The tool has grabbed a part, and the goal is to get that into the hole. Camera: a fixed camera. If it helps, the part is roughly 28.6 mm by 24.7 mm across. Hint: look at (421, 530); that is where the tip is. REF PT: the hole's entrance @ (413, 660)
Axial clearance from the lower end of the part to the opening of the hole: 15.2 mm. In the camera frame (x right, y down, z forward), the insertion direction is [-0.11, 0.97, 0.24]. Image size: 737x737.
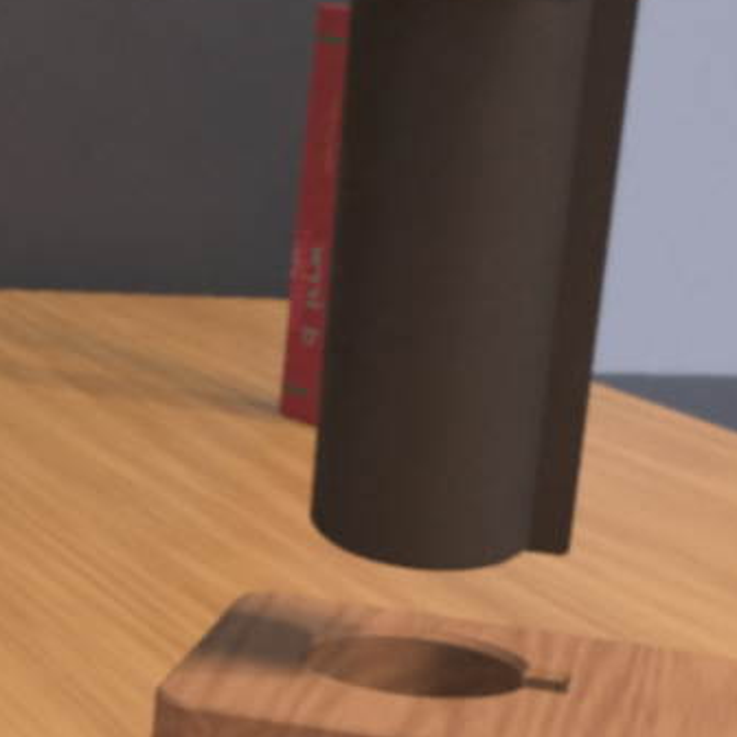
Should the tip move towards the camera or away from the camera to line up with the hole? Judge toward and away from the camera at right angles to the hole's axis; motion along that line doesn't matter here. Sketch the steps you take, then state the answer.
Tip at (421, 530), hole at (413, 660)
Gap along the axis ≈ 15.2 mm
Pushed straight in, it lands at (406, 663)
Its miss has a component of 4.1 px towards the camera
Scale that way ≈ 2.56 px/mm
Offset = 4.1 / 2.56 = 1.6 mm
Final answer: away
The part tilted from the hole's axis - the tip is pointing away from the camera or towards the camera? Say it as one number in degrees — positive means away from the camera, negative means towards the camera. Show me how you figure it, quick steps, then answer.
If it were straight, the part would be seen about 77° from end-on
It's seen about 69° from end-on
Its top leans 77 - 69 = 8° towards the camera, so its tip points away from the camera
Final answer: +8
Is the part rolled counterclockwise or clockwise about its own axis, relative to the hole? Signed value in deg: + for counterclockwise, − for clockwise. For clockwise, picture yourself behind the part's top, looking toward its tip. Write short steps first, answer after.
Across its tip, its midline runs from (300, 515) to (544, 546)
Matched to the hole, that would run from (300, 513) to (543, 548)
So it's rolled about 2° counterclockwise
Final answer: +2
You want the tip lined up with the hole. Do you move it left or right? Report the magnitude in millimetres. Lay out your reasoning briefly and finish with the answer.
Tip at (421, 530), hole at (413, 660)
Gap along the axis ≈ 15.2 mm
Pushed straight in, it lands at (406, 663)
Its miss has a component of 7.2 px left
Scale that way ≈ 9.01 px/mm
Offset = 7.2 / 9.01 = 0.8 mm
Final answer: 0.8 mm right
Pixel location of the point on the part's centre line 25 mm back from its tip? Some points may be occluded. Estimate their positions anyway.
(443, 309)
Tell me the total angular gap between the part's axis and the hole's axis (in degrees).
8
